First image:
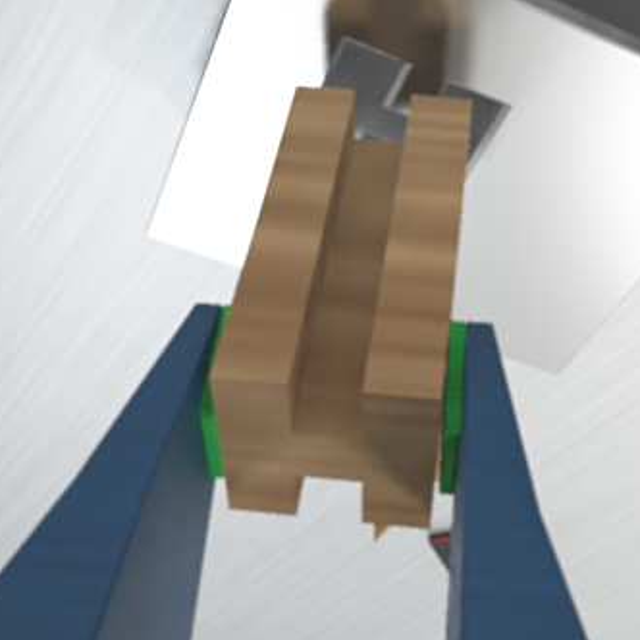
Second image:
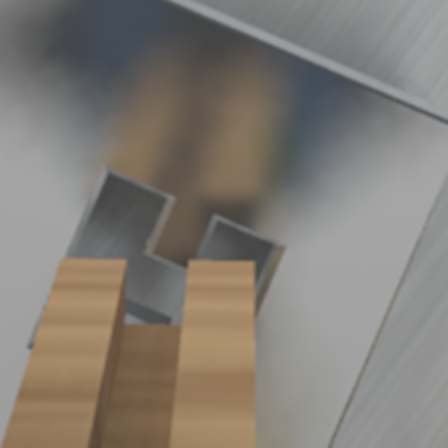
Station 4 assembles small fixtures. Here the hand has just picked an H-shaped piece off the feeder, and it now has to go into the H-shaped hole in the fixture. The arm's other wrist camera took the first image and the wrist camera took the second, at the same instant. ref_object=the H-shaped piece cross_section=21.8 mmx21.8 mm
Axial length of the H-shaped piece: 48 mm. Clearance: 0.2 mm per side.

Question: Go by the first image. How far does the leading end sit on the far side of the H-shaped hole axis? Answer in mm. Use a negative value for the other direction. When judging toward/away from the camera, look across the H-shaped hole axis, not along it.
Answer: -2.2
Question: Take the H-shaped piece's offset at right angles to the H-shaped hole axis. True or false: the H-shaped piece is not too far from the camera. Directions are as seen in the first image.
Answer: True
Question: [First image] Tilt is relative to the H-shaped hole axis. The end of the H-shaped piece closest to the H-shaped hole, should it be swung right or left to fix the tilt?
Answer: It should be swung left.
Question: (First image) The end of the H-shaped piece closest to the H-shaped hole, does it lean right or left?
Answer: It leans right.
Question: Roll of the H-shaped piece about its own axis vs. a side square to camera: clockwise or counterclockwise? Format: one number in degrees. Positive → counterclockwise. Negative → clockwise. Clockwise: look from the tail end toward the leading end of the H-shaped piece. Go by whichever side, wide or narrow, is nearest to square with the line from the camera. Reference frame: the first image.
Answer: 7
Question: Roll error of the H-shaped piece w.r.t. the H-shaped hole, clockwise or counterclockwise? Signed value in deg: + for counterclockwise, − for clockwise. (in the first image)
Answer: 22
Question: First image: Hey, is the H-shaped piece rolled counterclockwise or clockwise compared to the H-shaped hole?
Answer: counterclockwise
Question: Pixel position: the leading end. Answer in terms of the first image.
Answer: [382, 162]
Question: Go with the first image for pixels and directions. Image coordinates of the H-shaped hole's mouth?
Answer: [393, 138]
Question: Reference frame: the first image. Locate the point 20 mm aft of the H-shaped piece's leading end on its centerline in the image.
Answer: [362, 269]
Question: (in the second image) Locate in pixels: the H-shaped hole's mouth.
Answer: [156, 296]
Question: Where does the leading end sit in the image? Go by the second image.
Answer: [155, 355]
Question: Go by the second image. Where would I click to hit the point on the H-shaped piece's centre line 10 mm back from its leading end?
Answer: [147, 413]
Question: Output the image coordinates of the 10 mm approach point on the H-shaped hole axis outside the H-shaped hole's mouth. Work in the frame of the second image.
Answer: [145, 345]
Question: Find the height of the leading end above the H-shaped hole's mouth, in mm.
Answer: 8.0
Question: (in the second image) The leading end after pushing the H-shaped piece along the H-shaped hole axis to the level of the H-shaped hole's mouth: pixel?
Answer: [163, 315]
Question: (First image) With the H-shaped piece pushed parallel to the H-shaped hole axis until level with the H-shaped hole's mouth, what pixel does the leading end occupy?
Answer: [386, 124]
